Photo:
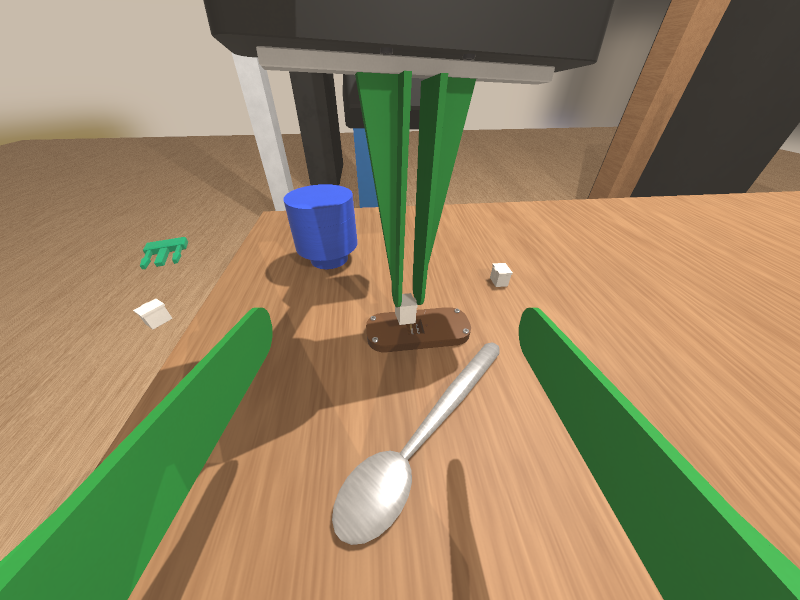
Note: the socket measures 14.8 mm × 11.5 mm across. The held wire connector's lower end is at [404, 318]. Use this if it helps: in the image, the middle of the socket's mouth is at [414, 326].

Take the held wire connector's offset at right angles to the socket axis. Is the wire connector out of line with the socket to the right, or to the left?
left
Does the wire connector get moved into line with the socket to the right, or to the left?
right
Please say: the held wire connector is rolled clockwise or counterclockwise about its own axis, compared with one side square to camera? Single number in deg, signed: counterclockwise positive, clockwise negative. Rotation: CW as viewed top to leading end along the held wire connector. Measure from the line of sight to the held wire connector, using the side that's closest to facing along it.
16
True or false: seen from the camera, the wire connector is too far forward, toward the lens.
True
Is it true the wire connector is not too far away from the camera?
Yes
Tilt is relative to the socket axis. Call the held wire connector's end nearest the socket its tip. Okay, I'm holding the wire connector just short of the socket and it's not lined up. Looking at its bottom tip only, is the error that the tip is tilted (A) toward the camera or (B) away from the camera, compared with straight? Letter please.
A
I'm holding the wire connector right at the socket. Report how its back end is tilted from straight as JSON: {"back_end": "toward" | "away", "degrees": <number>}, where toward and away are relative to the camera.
{"back_end": "away", "degrees": 9}
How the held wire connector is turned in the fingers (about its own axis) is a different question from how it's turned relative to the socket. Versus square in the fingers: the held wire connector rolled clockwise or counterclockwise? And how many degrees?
0°
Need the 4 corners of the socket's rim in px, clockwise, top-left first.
[405, 320], [420, 318], [424, 333], [408, 334]
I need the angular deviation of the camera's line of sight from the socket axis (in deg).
45°
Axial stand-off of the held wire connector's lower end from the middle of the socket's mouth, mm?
10 mm
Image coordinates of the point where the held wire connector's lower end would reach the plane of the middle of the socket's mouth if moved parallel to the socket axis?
[404, 328]
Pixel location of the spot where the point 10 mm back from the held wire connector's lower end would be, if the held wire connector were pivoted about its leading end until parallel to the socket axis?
[405, 307]
